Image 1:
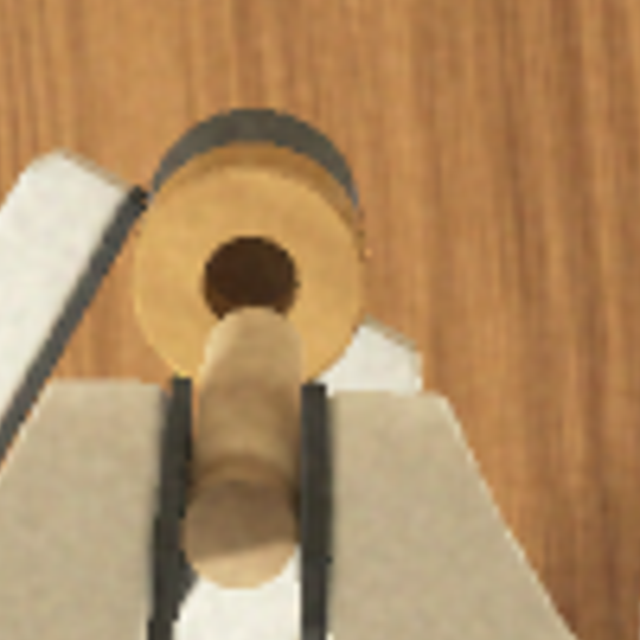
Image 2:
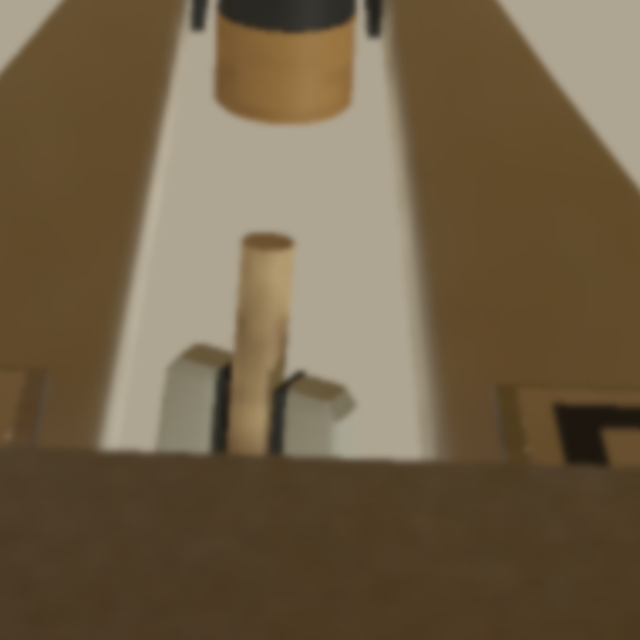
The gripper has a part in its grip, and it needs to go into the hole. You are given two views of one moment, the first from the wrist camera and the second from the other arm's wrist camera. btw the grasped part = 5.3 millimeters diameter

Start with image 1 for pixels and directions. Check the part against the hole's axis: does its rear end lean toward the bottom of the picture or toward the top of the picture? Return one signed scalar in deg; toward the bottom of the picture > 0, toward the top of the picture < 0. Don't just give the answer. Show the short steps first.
Leading end at (255, 356)
20 mm back along its center line: (244, 478)
If it were straight, that would be at (252, 436)
The difference has a component of 42.5 px toward the bottom of the picture
At about 20.64 px/mm, that's 42.5 / 20.64 = 2.1 mm
Its rear end leans asin(2.1 / 20) = 6° that way, so its leading end points toward the top of the picture
So: 6
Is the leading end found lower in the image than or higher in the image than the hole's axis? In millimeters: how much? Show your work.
Leading end at (255, 356), hole at (250, 283)
Gap along the axis ≈ 14.7 mm
Pushed straight in, it lands at (256, 306)
Its miss has a component of 22.2 px toward the bottom of the picture
Scale that way ≈ 17.57 px/mm
Offset = 22.2 / 17.57 = 1.3 mm
So: 1.3 mm lower
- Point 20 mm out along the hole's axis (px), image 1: (247, 351)
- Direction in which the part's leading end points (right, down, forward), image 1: [0.03, -0.32, 0.95]
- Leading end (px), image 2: (268, 241)
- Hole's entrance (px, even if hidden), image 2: (283, 99)
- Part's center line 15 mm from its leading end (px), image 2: (257, 383)
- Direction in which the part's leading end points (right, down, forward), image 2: [0.08, -0.97, -0.21]
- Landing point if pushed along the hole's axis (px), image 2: (273, 103)
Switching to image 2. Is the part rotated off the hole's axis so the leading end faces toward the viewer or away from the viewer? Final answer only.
Away
